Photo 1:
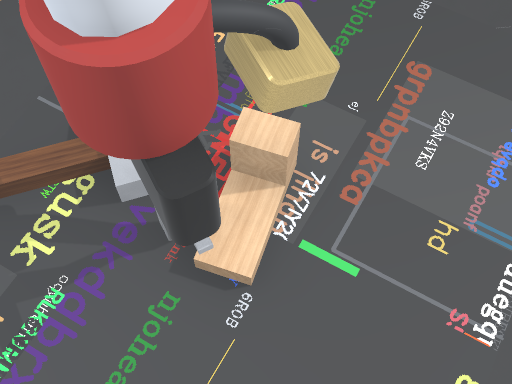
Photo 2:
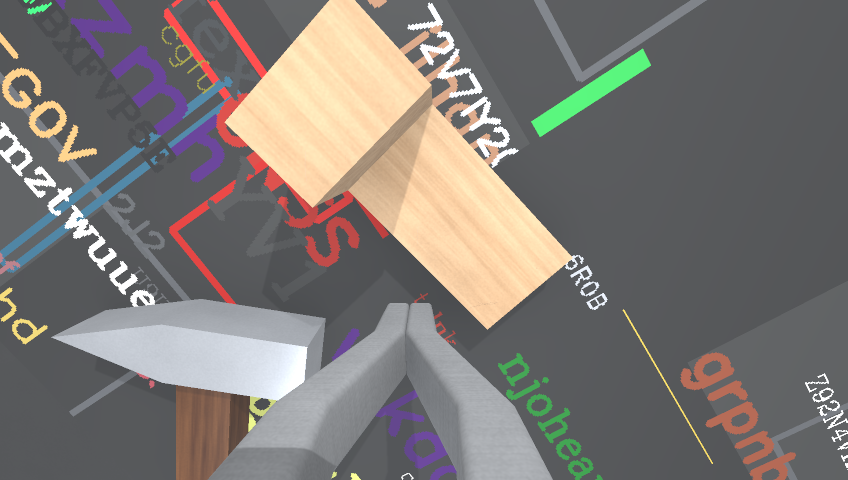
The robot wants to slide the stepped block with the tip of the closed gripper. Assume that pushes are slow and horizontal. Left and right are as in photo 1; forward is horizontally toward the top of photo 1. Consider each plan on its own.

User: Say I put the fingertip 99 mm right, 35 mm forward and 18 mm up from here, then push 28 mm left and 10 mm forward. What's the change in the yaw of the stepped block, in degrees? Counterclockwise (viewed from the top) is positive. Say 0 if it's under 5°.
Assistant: 20

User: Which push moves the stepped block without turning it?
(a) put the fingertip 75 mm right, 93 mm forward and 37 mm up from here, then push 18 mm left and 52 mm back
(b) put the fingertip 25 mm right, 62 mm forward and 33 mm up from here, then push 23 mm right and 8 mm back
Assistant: (a)

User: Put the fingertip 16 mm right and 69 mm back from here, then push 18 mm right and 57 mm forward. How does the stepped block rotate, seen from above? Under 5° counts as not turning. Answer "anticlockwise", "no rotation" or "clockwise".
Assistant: no rotation

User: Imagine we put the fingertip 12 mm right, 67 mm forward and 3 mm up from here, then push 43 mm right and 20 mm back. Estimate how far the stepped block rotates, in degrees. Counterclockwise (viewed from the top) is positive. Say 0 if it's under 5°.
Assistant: -29

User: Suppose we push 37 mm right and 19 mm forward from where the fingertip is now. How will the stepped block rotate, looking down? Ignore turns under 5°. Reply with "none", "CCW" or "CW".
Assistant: CCW

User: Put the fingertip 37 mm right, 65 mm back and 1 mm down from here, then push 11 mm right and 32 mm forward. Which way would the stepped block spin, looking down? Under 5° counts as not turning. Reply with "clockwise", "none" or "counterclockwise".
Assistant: none
